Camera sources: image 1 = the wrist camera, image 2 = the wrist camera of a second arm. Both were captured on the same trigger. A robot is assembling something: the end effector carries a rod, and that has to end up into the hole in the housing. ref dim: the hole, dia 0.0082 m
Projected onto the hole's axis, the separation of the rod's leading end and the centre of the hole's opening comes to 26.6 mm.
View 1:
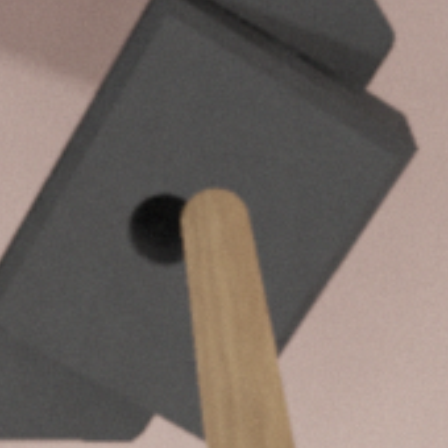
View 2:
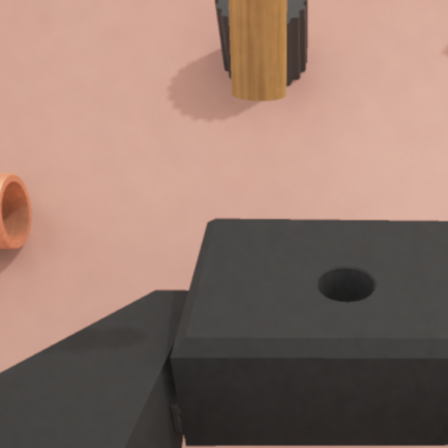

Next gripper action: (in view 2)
Tilt the rod's back end 6.0 degrees toward the camera, pivoting on its leading end. Shift the rod 11.0 mm right. Then push it straight in.

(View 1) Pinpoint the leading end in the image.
[215, 220]

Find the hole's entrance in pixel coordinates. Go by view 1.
[165, 230]

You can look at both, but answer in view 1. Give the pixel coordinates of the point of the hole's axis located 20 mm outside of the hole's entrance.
[155, 288]

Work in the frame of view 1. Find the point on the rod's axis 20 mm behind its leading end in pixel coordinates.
[228, 307]

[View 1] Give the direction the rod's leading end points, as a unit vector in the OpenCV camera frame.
[-0.09, -0.51, 0.86]

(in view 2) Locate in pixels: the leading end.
[259, 94]

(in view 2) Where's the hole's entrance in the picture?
[346, 283]

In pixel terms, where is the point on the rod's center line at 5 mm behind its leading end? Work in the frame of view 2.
[258, 48]

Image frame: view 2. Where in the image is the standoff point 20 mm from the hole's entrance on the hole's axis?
[351, 150]

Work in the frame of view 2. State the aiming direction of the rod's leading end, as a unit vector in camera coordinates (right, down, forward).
[-0.05, 0.86, 0.50]

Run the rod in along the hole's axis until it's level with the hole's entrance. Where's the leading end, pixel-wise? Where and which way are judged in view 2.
[267, 280]

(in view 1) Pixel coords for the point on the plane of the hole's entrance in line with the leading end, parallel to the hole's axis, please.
[220, 149]
